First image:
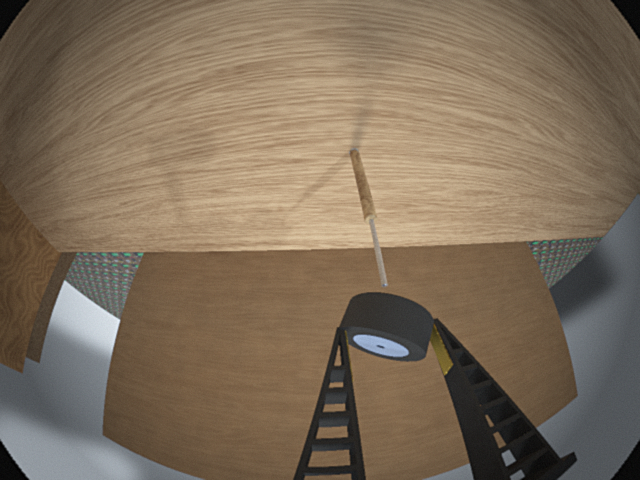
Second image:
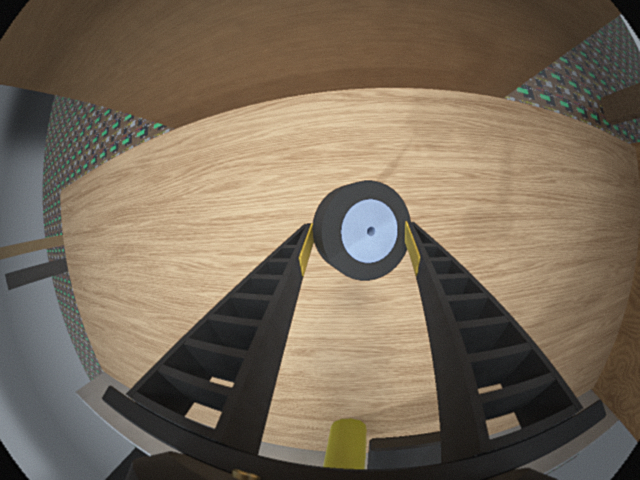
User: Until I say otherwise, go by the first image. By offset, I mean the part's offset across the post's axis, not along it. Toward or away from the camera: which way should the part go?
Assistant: Away from the camera
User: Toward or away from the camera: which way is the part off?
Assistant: Toward the camera
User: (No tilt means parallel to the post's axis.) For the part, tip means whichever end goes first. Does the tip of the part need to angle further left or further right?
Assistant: Further left
